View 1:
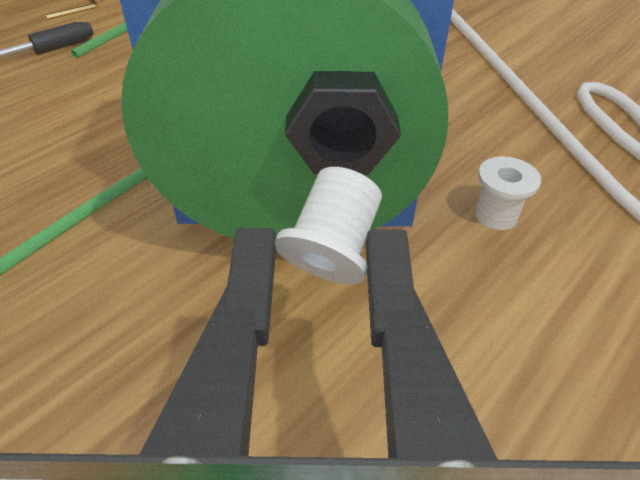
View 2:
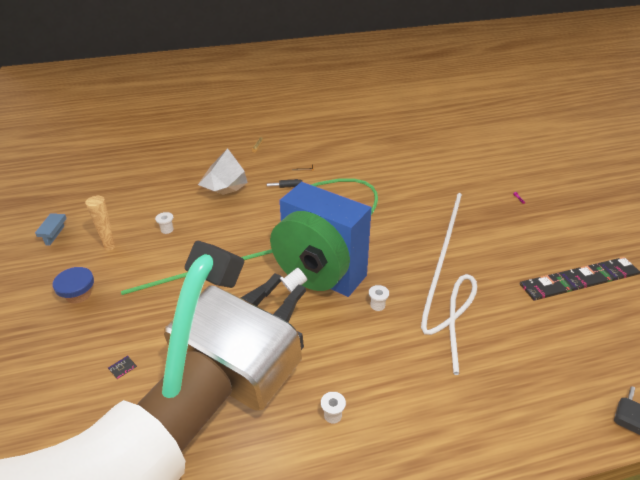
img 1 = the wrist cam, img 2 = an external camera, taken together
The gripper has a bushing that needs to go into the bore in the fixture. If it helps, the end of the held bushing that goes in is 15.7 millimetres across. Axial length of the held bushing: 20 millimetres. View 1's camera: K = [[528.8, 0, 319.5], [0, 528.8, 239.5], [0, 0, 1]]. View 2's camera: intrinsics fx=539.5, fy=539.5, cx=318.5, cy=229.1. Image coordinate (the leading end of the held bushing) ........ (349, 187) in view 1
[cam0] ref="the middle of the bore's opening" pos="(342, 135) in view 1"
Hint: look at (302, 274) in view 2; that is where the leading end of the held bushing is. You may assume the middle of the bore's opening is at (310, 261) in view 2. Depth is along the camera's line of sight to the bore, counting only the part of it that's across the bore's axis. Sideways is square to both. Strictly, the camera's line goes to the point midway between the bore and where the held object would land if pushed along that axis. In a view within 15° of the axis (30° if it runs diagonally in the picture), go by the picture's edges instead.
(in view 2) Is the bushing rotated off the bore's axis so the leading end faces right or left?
Right
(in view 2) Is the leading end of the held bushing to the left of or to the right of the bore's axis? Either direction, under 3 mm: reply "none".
none
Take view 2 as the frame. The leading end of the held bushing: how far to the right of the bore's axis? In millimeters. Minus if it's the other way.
2.4
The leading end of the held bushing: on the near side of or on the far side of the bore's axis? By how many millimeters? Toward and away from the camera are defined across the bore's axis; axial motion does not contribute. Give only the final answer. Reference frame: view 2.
1.4 mm to the far side
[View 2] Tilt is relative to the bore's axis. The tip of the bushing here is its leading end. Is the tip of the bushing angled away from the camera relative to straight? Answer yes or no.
no
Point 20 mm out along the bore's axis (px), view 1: (344, 187)
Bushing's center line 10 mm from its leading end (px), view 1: (334, 224)
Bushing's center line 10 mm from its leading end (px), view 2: (294, 280)
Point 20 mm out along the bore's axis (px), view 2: (299, 273)
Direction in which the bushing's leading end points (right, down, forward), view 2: [0.77, -0.61, 0.20]
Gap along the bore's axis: 17.0 mm
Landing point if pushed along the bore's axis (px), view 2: (311, 264)
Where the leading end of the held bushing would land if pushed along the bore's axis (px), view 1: (347, 143)
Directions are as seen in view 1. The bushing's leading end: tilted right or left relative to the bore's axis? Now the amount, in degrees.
22 degrees right
